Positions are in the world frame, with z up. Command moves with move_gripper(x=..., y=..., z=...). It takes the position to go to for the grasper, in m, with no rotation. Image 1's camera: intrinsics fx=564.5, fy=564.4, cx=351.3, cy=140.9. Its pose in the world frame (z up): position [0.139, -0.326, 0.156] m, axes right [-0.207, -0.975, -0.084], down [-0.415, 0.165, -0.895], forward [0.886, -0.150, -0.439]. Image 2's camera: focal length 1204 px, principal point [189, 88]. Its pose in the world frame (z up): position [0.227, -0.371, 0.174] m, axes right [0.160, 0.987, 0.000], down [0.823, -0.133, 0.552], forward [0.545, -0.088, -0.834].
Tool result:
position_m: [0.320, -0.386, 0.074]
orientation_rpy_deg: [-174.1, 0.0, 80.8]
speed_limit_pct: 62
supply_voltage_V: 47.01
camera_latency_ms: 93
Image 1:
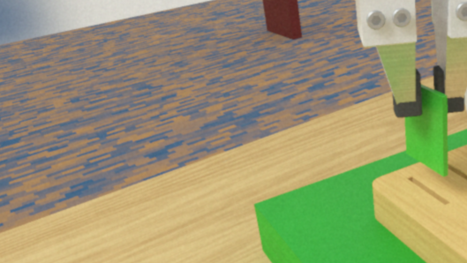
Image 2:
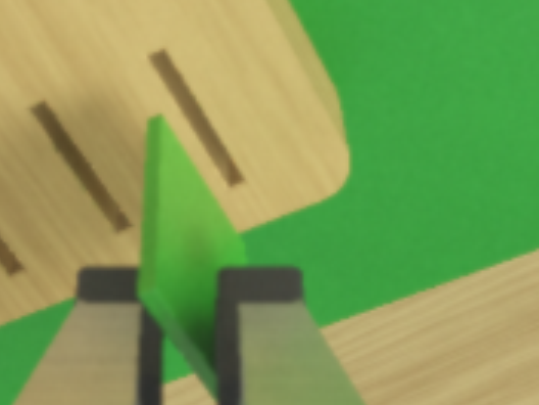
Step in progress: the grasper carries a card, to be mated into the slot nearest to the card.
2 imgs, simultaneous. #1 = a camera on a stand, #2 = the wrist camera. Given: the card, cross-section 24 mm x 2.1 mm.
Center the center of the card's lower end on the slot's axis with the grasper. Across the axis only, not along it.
move_gripper(x=0.317, y=-0.386, z=0.074)
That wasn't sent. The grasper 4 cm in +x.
move_gripper(x=0.360, y=-0.386, z=0.074)
